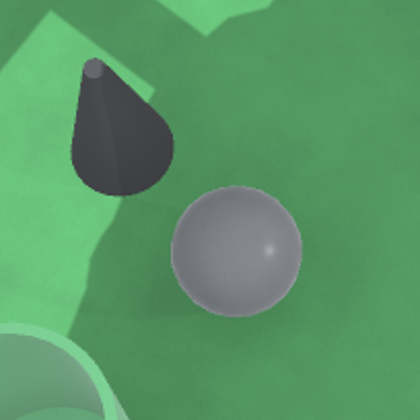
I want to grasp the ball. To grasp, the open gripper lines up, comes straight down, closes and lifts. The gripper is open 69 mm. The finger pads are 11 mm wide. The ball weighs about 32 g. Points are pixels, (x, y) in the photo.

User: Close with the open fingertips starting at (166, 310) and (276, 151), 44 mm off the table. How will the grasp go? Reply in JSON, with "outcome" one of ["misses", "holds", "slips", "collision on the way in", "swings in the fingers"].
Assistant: {"outcome": "slips"}
